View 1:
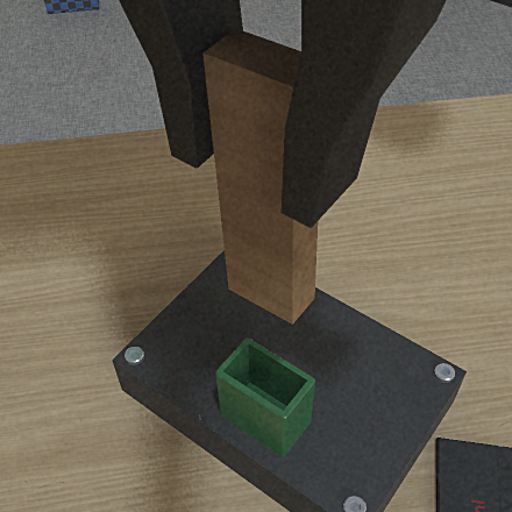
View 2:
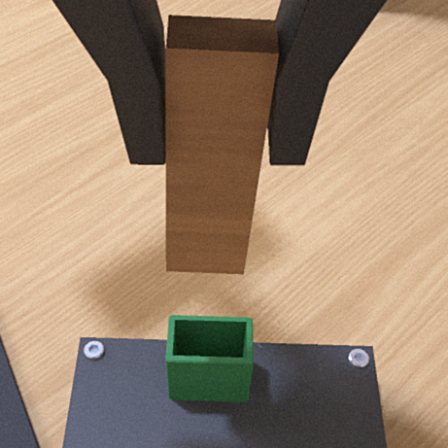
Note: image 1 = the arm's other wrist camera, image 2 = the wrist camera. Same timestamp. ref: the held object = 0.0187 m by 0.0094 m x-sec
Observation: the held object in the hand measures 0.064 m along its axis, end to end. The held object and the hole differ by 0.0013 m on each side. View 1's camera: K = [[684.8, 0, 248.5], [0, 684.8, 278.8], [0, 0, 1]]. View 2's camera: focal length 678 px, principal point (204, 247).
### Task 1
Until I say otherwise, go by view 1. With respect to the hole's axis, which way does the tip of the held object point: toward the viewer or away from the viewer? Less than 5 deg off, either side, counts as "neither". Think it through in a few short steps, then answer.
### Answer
If it were straight, the held object would be seen about 38° from end-on
It's seen about 39° from end-on
Its back end leans 39 - 38 = 1° away from the viewer, so its tip points toward the viewer
So: neither

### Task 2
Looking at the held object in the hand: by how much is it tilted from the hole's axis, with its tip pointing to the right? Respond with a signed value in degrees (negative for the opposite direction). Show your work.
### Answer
Tip at (271, 293)
50 mm back along its center line: (265, 123)
If it were straight, that would be at (272, 127)
The difference has a component of 6.4 px to the left
At about 5.43 px/mm, that's 6.4 / 5.43 = 1.2 mm
Its back end leans asin(1.2 / 50) = 1° that way, so its tip points to the right
So: 1

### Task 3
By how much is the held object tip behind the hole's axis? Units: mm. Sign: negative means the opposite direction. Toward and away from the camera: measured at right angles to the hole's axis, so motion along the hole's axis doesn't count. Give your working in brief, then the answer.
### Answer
View 1: tip at (271, 293), hole at (265, 375)
View 2: tip at (205, 257), hole at (210, 338)
Let g be the gap along the axis, d the offset away from view 1's camera, and s the offset to the right in view 1
s ≈ 1.7 mm
In view 1 it looks 19.6 mm out along the axis: 0.51 g + 0.86 d - 0.01 s = 19.6
In view 2 it looks 19.6 mm out along the axis: 0.5 g - 0.7 d - 0.52 s = 19.6
Solving: g = 39.8 mm, d = -0.8 mm
So: -0.8

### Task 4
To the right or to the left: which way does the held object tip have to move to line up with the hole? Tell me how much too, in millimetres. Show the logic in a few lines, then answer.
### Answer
Tip at (271, 293), hole at (265, 375)
Gap along the axis ≈ 39.8 mm
Pushed straight in, it lands at (270, 378)
Its miss has a component of 5.9 px to the right
Scale that way ≈ 3.49 px/mm
Offset = 5.9 / 3.49 = 1.7 mm
So: Left, 1.7 mm

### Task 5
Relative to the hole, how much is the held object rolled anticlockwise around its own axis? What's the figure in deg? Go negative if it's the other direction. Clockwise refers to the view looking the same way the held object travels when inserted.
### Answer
1
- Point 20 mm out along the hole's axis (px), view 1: (264, 336)
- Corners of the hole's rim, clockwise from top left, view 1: (248, 343), (307, 380), (283, 410), (222, 371)
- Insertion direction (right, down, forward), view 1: [0.02, 0.63, 0.78]
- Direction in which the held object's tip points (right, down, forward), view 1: [0.05, 0.65, 0.76]
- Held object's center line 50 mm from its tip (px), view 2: (217, 97)
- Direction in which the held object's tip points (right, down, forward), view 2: [-0.04, 0.60, 0.80]
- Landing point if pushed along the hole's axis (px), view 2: (203, 339)

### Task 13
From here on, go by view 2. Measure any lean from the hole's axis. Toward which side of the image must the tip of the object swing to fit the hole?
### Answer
Right
